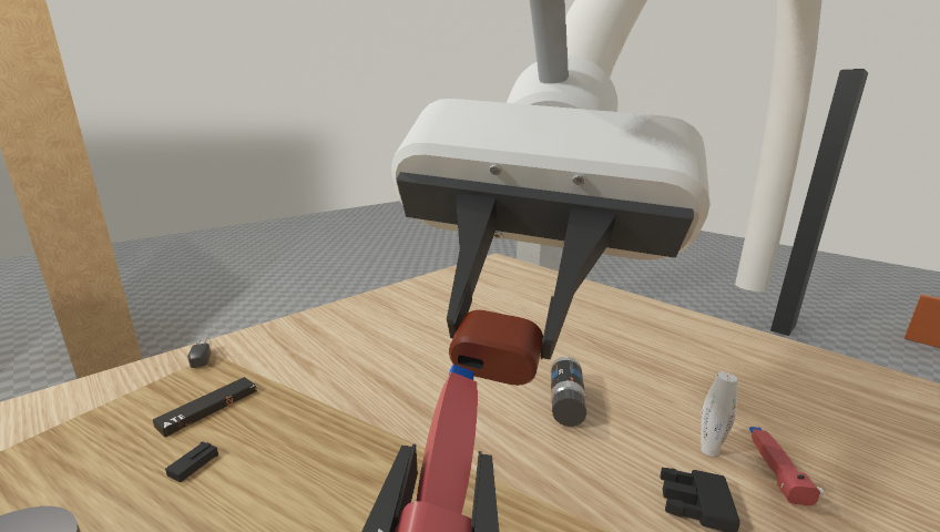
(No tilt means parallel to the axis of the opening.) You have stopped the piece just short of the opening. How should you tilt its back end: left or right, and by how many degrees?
Left, 10°
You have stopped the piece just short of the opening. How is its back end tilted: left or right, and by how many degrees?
Right, 10°
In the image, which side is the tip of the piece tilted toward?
Left
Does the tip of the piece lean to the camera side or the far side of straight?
It leans to the far side, by 4°.
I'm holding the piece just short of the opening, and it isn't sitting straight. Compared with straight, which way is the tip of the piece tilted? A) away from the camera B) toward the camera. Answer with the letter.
A
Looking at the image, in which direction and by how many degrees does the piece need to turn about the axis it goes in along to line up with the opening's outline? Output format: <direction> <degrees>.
counterclockwise 22
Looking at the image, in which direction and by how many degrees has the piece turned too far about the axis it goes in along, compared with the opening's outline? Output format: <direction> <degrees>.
clockwise 22
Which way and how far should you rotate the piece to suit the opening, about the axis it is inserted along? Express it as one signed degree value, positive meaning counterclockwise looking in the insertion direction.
+22°
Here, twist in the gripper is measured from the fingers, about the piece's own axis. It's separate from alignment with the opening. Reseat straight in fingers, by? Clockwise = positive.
-22°
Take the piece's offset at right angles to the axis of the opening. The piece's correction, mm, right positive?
1.4 mm
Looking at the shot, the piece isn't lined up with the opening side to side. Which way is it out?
Left
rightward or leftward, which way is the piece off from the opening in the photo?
leftward
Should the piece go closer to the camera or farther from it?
Closer
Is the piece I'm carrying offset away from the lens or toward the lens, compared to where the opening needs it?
It's offset away from the lens.
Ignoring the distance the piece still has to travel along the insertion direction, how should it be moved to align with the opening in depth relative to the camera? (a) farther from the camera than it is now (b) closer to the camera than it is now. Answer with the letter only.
b
